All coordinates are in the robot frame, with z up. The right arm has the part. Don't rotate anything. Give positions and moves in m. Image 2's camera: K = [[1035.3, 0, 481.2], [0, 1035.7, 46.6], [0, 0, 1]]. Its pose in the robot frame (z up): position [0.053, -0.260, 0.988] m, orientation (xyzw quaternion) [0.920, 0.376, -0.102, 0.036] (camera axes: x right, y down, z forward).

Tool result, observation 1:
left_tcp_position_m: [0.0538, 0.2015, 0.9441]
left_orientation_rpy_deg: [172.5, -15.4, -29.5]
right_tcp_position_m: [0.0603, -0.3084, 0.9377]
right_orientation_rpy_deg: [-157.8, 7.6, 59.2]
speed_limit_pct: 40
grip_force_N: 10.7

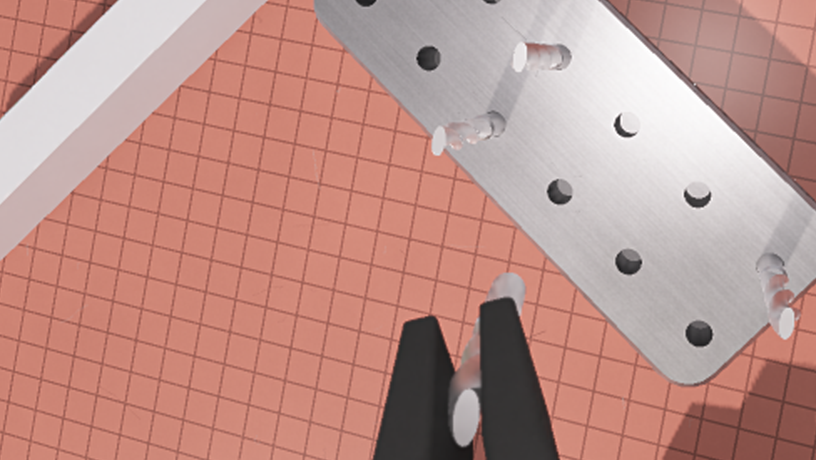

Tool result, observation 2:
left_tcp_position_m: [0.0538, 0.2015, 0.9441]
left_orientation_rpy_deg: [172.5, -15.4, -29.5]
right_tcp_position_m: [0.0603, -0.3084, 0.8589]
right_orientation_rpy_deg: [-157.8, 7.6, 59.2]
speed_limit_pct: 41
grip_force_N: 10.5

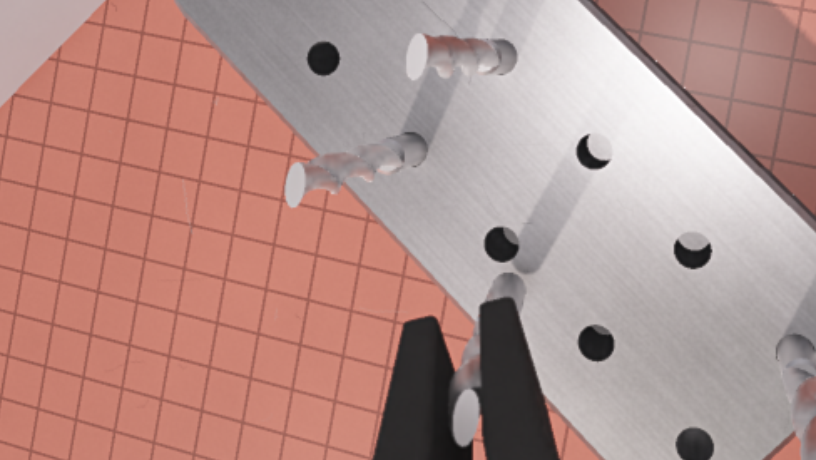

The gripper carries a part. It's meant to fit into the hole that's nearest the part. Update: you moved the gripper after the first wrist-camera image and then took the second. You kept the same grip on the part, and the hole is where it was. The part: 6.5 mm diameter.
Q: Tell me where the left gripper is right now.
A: [0.0538, 0.2015, 0.9441]
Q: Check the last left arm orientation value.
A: [172.5, -15.4, -29.5]
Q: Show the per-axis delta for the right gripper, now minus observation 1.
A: [0.0000, 0.0000, -0.0788]
